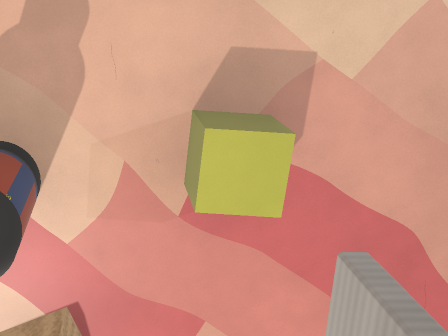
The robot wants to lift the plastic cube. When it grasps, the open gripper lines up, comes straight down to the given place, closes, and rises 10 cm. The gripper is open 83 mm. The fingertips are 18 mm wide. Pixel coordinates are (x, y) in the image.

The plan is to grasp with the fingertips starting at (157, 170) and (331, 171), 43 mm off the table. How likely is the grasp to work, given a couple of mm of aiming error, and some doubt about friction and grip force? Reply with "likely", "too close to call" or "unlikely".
too close to call
